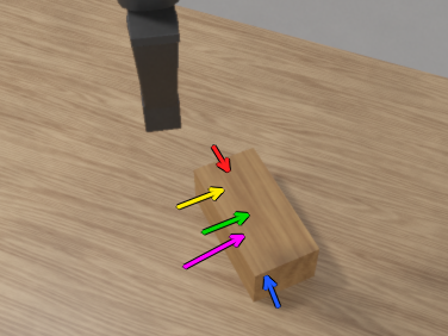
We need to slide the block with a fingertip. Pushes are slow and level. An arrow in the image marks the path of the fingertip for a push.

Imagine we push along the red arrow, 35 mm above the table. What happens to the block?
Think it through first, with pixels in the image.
The push goes from (213, 147) to (227, 170).
In the image, it goes mostly down.
The center of mass is at (253, 222). Projected to the push's height, it's at (253, 213).
The push's line passes through the center of mass.
Pushing down, through the center of mass, slides it with almost no turn.
Answer: It slides along with almost no turn.
